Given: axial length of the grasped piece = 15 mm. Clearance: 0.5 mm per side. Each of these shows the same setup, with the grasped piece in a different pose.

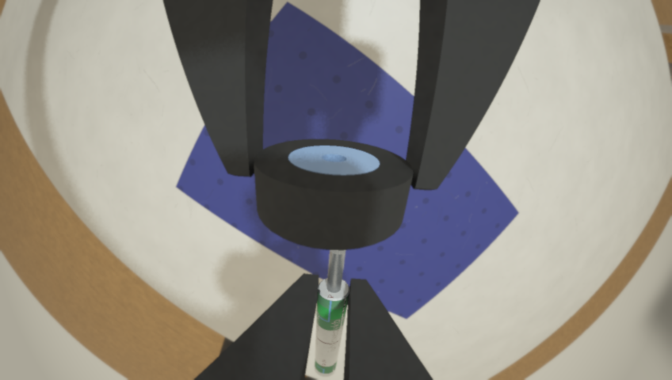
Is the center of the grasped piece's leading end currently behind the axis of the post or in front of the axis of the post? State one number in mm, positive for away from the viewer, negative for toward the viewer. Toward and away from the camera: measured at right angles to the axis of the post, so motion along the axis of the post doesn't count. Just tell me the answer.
-6.2
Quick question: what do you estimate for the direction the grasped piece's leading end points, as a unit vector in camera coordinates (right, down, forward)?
[-0.08, 0.90, 0.42]

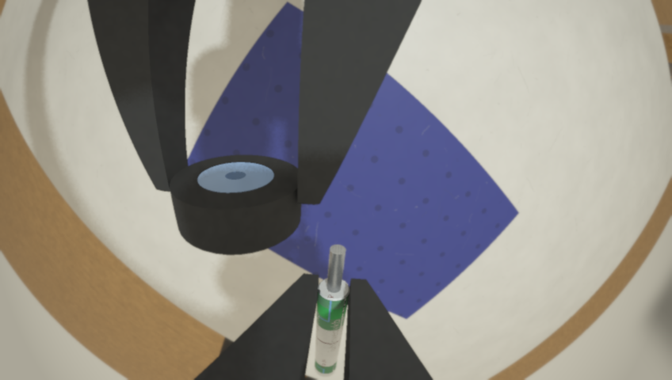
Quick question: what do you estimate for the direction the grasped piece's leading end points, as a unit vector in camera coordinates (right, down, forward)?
[-0.10, 0.90, 0.42]

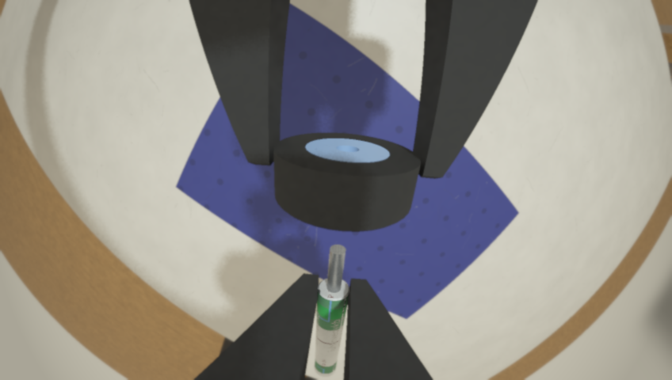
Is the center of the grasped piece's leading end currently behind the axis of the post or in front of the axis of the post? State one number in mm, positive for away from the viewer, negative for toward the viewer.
0.0
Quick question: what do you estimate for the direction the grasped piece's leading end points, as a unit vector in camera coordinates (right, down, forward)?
[-0.08, 0.90, 0.42]

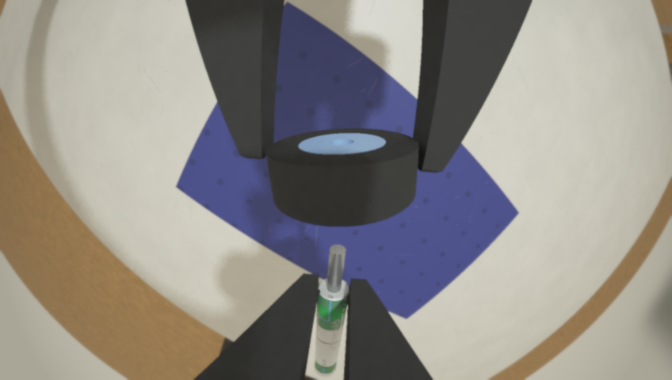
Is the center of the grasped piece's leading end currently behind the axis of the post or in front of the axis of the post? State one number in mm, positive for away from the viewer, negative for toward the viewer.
-2.0
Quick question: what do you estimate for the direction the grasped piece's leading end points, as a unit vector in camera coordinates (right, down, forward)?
[0.06, 0.91, 0.41]

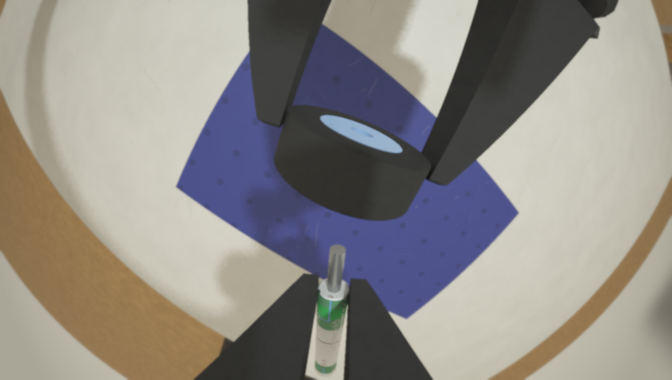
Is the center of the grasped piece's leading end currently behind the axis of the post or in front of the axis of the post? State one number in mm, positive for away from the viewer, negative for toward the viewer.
-1.2
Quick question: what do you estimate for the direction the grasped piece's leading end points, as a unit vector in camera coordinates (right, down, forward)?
[-0.34, 0.83, 0.44]
